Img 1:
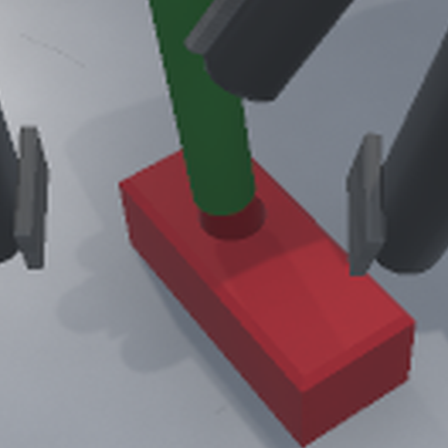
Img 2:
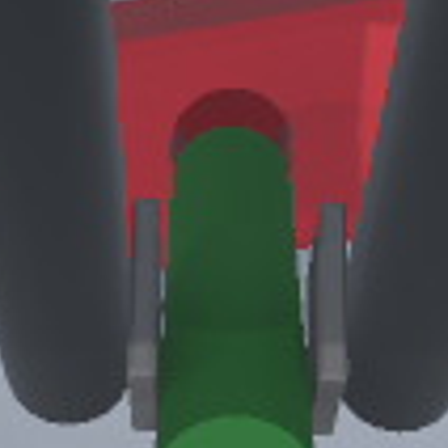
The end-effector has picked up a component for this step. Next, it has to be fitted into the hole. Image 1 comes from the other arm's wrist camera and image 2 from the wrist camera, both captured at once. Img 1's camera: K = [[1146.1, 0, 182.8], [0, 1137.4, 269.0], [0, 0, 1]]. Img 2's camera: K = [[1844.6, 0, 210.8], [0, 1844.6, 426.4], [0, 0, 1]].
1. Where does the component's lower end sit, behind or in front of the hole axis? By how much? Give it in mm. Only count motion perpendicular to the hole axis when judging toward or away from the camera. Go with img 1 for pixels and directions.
0.2 mm in front

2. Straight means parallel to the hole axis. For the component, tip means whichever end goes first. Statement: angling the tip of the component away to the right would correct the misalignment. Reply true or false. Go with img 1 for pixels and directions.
false

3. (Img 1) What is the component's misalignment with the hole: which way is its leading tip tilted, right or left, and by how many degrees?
Right, 4 degrees

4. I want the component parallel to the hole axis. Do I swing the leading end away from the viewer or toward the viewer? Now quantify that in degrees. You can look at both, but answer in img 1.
1° toward

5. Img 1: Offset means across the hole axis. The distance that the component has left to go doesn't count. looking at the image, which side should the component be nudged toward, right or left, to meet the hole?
right
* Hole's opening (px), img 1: [232, 214]
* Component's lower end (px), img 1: [223, 190]
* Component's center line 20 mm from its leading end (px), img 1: [210, 121]
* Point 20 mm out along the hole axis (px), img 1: [226, 146]
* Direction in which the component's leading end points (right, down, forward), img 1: [0.15, 0.58, 0.80]
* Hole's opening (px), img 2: [232, 149]
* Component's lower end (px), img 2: [230, 183]
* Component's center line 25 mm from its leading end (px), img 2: [232, 283]
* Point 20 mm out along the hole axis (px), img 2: [234, 209]
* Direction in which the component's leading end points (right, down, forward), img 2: [0.00, -0.49, 0.87]
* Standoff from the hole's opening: 7.8 mm
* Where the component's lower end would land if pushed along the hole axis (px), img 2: [230, 160]
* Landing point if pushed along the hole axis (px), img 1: [226, 216]
